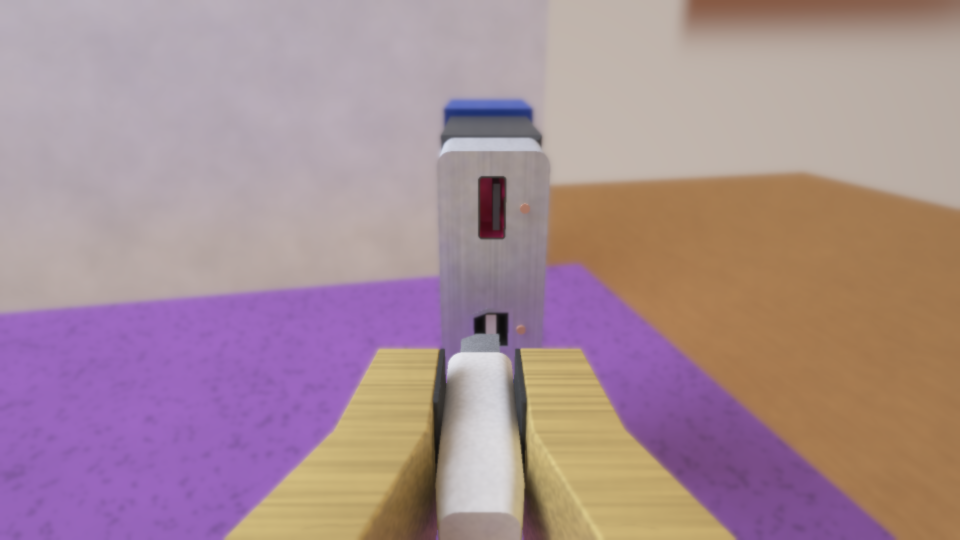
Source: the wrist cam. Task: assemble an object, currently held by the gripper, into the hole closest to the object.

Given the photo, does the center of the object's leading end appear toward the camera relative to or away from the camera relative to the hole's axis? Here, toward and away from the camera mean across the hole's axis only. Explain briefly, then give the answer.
Tip at [480, 351], hole at [491, 329]
Gap along the axis ≈ 11.9 mm
Pushed straight in, it lands at [479, 323]
Its miss has a component of 6.0 px toward the camera
Scale that way ≈ 4.06 px/mm
Offset = 6.0 / 4.06 = 1.5 mm
Answer: toward
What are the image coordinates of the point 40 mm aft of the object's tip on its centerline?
[480, 509]
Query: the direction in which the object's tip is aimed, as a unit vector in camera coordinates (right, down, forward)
[0.00, -0.36, 0.93]
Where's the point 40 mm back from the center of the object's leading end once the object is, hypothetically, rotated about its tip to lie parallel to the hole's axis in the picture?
[480, 509]
